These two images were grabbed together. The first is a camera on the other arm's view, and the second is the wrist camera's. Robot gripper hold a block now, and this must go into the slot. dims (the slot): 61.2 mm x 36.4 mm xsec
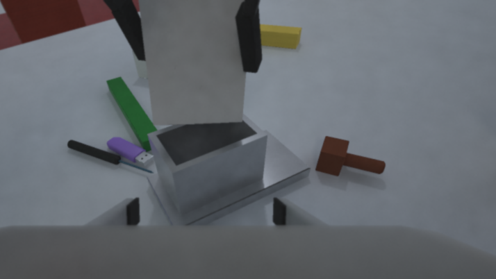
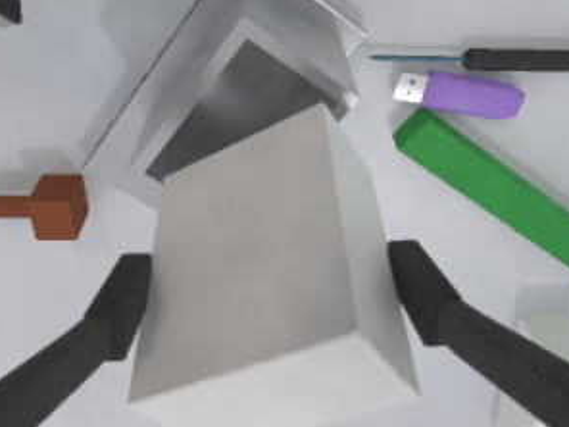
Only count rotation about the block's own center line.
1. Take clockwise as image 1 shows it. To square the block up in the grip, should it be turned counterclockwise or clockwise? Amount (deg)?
29° clockwise
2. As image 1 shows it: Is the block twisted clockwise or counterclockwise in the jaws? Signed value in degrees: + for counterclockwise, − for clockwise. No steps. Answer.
29
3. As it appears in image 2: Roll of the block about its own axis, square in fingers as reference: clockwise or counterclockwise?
counterclockwise
